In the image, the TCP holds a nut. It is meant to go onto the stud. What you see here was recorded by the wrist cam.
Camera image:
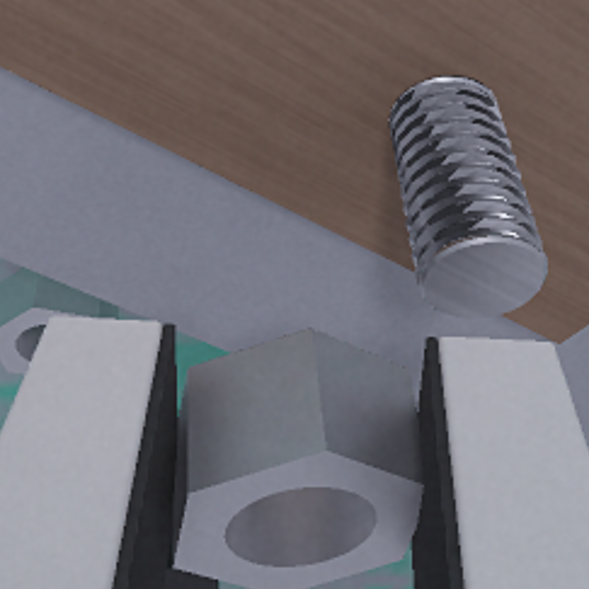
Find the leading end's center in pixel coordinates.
[289, 402]
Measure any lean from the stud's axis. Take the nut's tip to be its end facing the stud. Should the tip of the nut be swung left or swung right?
It should be swung right.
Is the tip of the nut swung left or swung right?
It's swung left.
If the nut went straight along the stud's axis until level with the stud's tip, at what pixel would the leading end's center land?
[286, 350]
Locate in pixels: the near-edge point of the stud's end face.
[481, 240]
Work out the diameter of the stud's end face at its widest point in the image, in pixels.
129
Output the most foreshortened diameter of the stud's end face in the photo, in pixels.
78
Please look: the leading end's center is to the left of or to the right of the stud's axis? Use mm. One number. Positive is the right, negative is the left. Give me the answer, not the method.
-18.6
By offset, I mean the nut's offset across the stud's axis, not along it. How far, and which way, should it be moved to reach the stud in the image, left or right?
18.6 mm right
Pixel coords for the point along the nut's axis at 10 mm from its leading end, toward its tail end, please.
[301, 525]
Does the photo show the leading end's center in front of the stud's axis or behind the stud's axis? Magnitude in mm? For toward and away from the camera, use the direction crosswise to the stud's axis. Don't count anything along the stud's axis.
6.2 mm behind
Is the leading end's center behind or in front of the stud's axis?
behind
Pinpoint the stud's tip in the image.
[484, 281]
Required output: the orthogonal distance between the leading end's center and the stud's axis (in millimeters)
19.6
